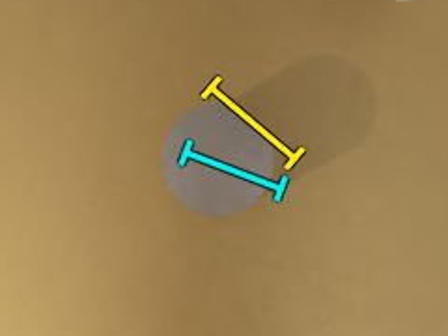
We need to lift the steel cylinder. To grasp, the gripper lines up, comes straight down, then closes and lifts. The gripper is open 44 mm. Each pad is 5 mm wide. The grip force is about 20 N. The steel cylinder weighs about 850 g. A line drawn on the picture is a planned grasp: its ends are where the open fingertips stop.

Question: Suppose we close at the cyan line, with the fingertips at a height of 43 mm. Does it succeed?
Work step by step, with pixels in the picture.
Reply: Open fingertips: [185, 152] and [280, 188]
Way in: a finger hits the steel cylinder at [183, 142].
Answer: No.
